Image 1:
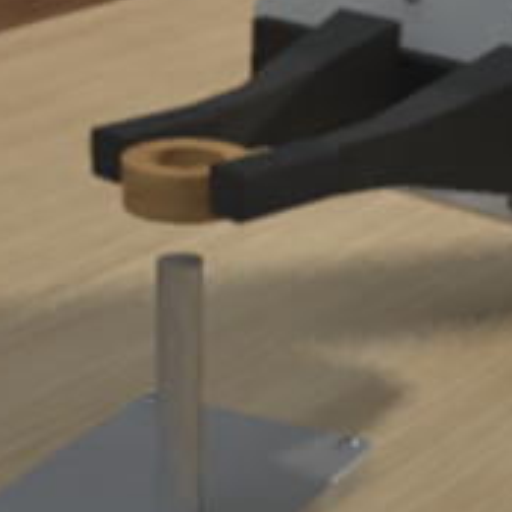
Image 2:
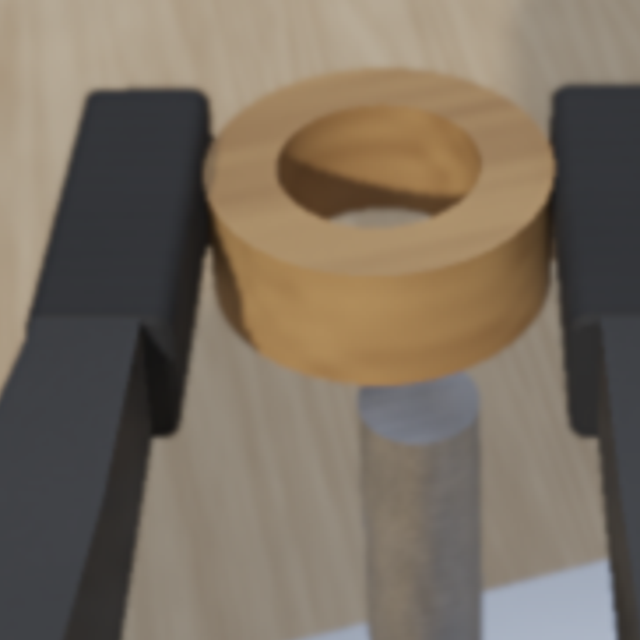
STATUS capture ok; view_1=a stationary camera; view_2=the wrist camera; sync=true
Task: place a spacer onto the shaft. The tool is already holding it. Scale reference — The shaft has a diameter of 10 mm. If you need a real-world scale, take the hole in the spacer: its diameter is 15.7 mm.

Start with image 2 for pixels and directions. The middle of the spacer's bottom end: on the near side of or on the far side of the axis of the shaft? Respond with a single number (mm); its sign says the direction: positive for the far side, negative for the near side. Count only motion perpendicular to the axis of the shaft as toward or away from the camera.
1
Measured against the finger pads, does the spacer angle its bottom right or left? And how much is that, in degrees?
0.0 degrees
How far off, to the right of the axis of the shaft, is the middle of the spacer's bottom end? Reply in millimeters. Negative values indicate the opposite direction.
-3
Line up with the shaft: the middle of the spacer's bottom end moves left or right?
Right
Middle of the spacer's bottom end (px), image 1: (186, 205)
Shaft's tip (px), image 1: (179, 260)
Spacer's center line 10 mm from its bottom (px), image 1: (186, 158)
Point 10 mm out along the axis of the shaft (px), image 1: (179, 214)
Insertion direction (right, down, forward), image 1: [-0.02, 0.96, 0.29]
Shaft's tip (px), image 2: (418, 399)
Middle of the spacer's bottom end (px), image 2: (382, 271)
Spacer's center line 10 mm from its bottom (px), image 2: (378, 166)
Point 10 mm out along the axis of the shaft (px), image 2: (415, 301)
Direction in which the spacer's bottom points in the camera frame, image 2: [0.04, 0.88, 0.46]
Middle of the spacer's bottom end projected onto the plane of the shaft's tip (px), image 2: (387, 396)
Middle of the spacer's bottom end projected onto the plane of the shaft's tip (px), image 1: (186, 263)
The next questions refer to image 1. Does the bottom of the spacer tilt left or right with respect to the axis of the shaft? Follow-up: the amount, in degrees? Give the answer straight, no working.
Right, 0.2 degrees
